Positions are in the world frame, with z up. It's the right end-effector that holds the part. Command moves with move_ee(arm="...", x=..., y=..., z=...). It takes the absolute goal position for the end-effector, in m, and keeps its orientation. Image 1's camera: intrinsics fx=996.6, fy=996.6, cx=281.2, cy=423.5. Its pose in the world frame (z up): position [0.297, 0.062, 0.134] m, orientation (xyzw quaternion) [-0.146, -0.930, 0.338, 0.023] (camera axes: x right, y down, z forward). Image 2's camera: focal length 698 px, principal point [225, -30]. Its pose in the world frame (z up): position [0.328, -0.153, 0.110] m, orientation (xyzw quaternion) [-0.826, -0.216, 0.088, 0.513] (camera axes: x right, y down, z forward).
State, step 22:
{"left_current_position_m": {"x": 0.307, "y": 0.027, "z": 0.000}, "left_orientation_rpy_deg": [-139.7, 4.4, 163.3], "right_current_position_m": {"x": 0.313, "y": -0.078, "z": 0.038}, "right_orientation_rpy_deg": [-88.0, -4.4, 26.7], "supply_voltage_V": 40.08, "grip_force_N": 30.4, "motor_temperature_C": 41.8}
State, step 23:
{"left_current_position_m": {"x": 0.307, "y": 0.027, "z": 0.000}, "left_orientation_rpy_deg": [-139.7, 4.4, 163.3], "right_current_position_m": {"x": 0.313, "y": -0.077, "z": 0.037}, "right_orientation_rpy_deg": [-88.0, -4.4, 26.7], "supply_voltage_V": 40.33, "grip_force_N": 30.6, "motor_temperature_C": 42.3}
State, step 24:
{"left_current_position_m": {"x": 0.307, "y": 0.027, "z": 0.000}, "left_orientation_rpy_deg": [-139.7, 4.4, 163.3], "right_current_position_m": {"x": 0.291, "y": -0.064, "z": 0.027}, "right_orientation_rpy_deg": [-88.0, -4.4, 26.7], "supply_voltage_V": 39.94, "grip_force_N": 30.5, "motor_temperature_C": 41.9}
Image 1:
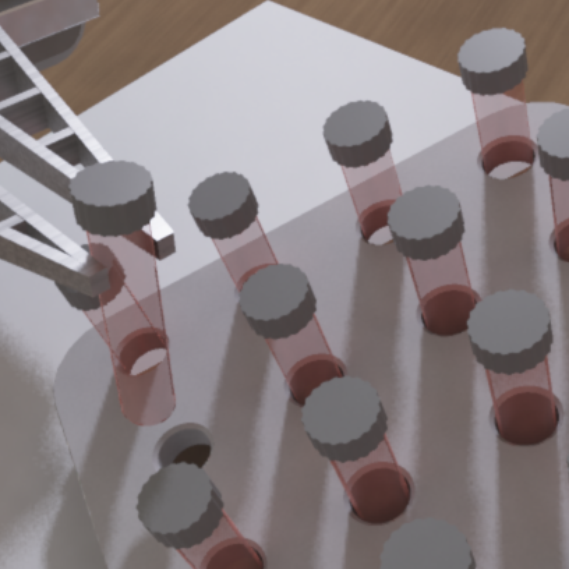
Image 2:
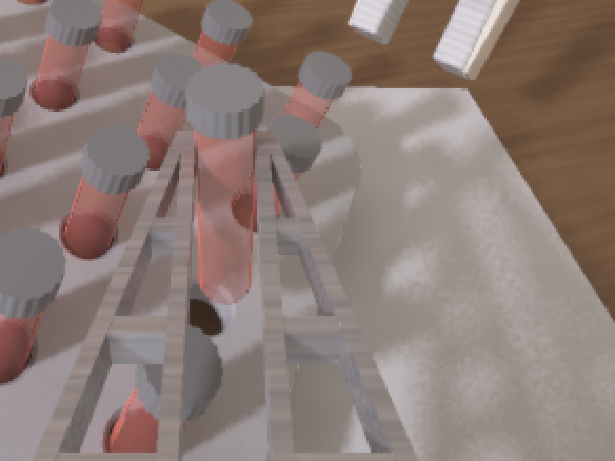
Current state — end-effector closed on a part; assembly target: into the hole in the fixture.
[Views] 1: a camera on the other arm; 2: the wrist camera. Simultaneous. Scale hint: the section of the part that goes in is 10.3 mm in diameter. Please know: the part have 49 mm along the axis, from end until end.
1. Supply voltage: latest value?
39.94 V
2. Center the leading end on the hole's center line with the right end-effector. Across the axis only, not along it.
move_ee(arm="right", x=0.290, y=-0.062, z=0.027)
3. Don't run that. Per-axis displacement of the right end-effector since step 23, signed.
{"x": -0.022, "y": 0.013, "z": -0.010}
